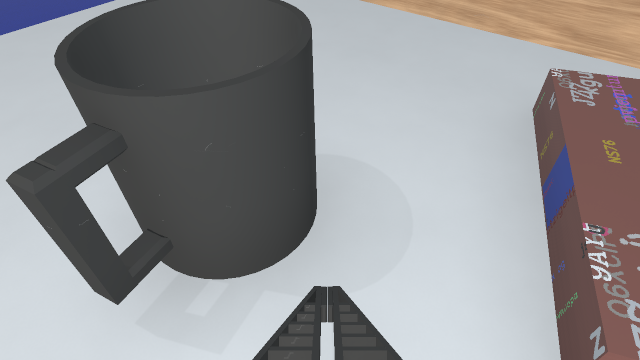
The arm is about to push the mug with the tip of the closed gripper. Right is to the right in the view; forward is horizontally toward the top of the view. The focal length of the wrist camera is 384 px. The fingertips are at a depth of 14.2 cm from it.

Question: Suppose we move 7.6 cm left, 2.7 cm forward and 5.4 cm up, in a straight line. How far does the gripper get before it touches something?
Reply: About 5.5 cm

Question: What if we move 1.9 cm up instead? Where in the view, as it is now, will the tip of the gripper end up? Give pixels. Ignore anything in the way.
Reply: [326, 263]
